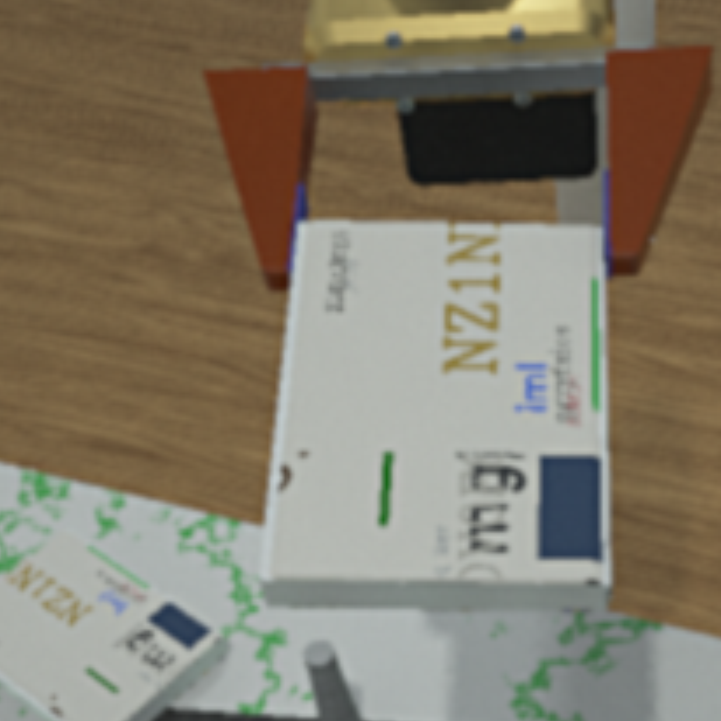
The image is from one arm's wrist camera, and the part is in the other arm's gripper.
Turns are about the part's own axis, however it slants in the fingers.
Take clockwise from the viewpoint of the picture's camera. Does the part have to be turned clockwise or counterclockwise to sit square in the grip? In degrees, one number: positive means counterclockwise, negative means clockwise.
5
